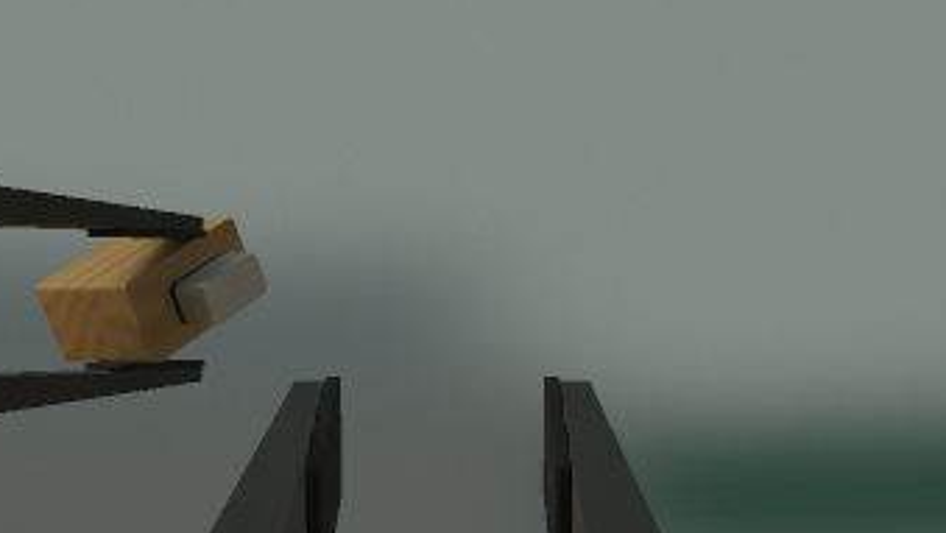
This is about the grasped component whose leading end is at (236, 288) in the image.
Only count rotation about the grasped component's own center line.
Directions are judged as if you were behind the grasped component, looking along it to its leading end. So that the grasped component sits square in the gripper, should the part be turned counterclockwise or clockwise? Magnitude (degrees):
Counterclockwise, 27°
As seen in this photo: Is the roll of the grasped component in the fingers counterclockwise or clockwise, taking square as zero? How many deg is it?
Counterclockwise, 27°
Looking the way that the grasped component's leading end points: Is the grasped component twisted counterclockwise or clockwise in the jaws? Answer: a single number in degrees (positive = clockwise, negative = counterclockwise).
27
